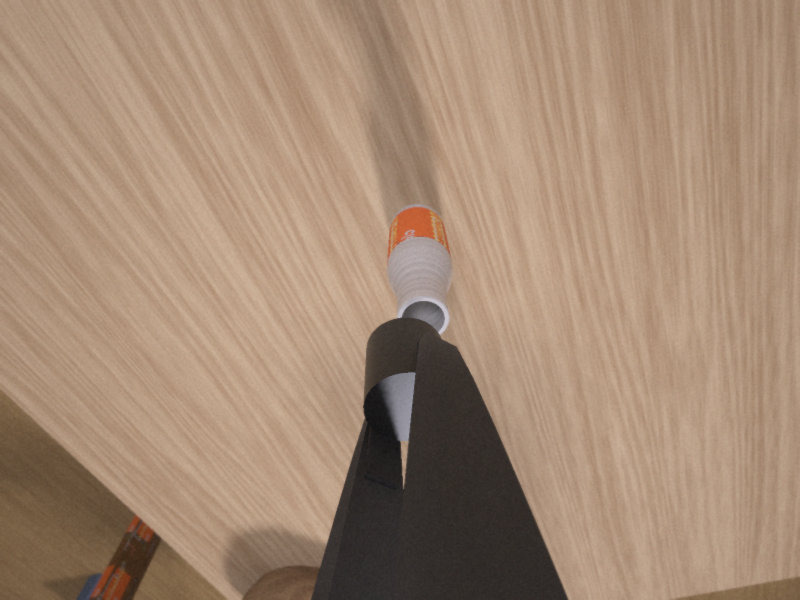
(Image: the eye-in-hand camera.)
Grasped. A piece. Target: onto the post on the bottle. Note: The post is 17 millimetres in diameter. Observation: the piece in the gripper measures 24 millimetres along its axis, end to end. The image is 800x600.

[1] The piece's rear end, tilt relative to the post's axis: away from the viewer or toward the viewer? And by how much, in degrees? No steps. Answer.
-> 0.4° toward
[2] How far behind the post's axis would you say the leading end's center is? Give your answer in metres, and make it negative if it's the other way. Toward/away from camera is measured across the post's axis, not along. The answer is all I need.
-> 0.0000
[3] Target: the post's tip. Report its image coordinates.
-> (423, 319)
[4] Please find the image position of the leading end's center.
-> (404, 349)
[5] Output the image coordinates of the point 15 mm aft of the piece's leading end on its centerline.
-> (407, 383)
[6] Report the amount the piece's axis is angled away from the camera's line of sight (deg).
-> 36.3
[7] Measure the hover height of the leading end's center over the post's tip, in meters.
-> 0.0157
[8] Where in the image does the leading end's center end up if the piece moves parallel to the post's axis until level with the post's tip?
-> (404, 320)
